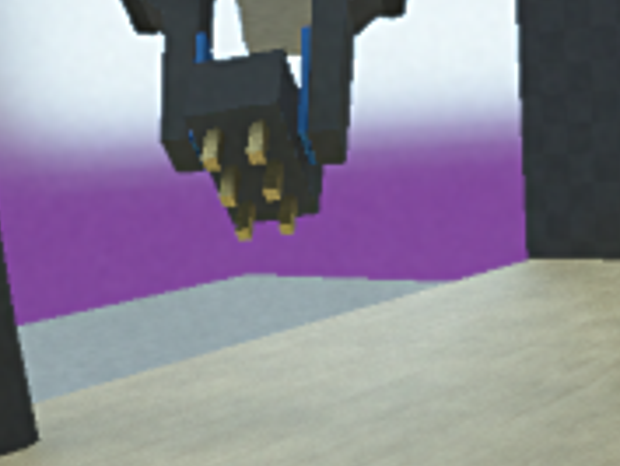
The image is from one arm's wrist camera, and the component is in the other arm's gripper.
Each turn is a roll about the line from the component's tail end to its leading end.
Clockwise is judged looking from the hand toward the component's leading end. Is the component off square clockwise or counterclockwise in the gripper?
Clockwise
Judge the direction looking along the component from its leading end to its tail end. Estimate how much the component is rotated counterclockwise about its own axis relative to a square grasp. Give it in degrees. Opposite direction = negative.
6
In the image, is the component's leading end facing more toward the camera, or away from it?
Toward
